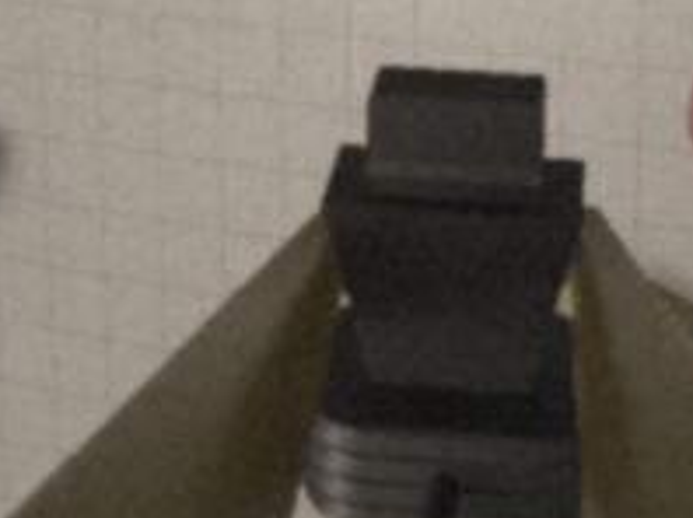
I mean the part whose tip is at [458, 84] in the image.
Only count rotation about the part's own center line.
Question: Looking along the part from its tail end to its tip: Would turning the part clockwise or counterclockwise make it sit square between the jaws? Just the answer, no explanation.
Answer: clockwise
